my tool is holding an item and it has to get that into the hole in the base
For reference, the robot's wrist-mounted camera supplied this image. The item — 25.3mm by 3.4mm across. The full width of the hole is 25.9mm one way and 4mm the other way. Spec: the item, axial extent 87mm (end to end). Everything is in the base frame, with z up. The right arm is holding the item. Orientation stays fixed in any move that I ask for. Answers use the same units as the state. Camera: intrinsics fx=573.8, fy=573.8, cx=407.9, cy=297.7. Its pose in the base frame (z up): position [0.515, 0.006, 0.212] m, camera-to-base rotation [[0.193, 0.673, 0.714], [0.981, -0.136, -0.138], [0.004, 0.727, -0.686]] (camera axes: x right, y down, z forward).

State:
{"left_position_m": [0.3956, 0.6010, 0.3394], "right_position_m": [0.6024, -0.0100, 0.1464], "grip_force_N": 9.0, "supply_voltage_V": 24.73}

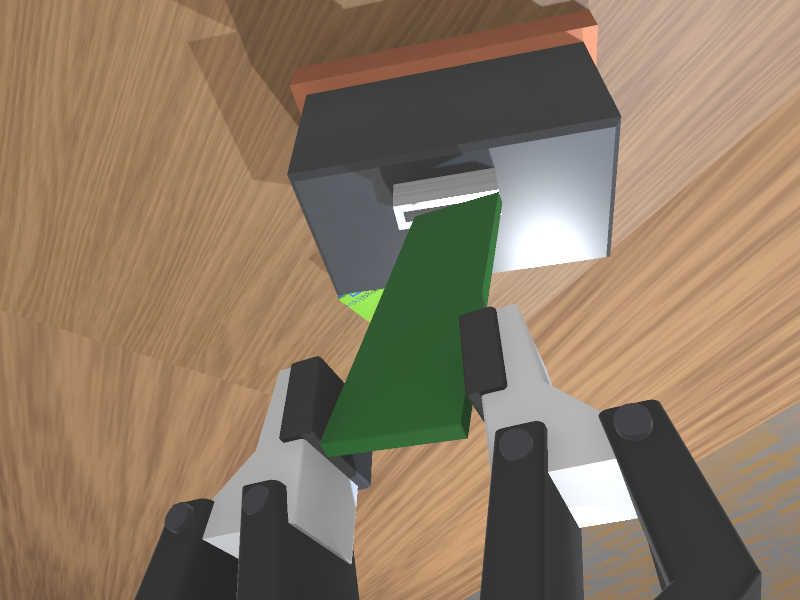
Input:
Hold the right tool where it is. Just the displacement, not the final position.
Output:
[0.0000, 0.0000, 0.0000]
